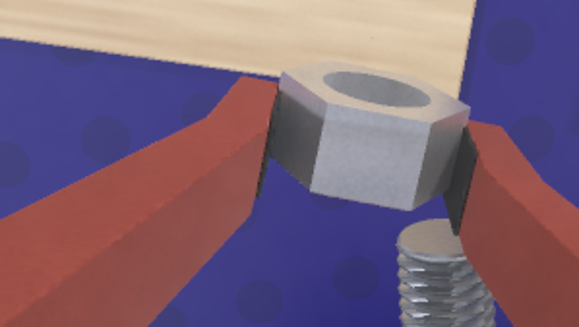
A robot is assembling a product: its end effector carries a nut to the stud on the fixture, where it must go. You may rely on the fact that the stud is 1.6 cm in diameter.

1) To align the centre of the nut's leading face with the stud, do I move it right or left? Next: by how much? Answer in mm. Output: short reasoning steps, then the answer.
Leading end at (359, 171), stud at (444, 235)
Gap along the axis ≈ 12.9 mm
Pushed straight on, it lands at (363, 248)
Its miss has a component of 81.5 px left
Scale that way ≈ 6.24 px/mm
Offset = 81.5 / 6.24 = 13.1 mm
Answer: right, 13.1 mm
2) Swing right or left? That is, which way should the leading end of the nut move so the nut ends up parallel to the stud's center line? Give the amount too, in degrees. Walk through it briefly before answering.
Leading end at (359, 171)
10 mm back along its center line: (372, 111)
If it were straight, that would be at (355, 109)
The difference has a component of 16.5 px right
At about 6.49 px/mm, that's 16.5 / 6.49 = 2.5 mm
Its rear end leans asin(2.5 / 10) = 14° that way, so its leading end points left
Answer: right, 14°
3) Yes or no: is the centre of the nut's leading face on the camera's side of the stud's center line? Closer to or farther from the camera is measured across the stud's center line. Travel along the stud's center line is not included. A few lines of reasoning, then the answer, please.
Leading end at (359, 171), stud at (444, 235)
Gap along the axis ≈ 12.9 mm
Pushed straight on, it lands at (363, 248)
Its miss has a component of 10.1 px towards the camera
Scale that way ≈ 2.58 px/mm
Offset = 10.1 / 2.58 = 3.9 mm
Answer: yes
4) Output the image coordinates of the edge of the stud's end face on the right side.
(489, 234)
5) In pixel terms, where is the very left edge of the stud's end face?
(399, 237)
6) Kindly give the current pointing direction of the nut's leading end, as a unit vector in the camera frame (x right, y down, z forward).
[-0.20, 0.96, 0.20]
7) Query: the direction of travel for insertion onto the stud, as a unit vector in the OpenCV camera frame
[0.06, 0.98, 0.20]
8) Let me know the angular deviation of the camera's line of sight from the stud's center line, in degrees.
67°
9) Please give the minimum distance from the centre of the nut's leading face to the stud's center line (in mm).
13.6 mm
